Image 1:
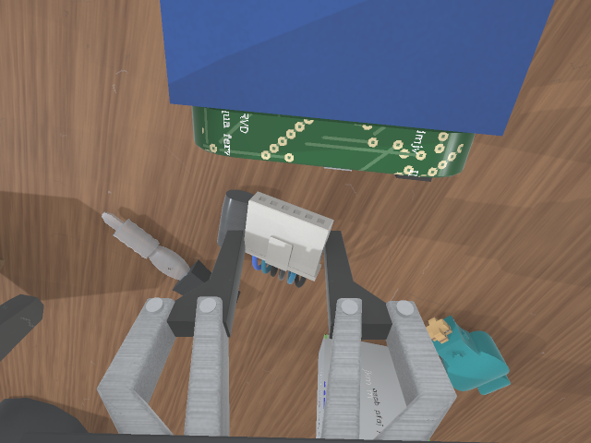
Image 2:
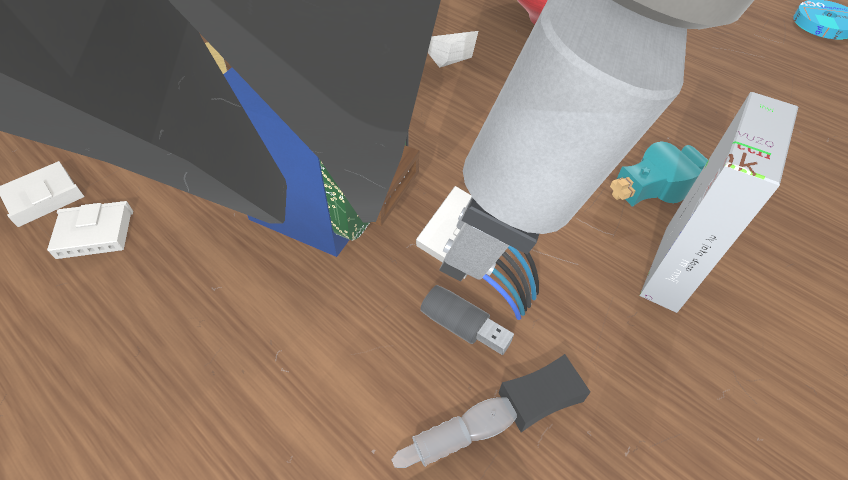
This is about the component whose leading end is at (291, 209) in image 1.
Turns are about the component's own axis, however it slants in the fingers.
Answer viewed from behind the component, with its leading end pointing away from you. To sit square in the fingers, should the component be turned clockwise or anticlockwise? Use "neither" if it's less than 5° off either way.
Clockwise
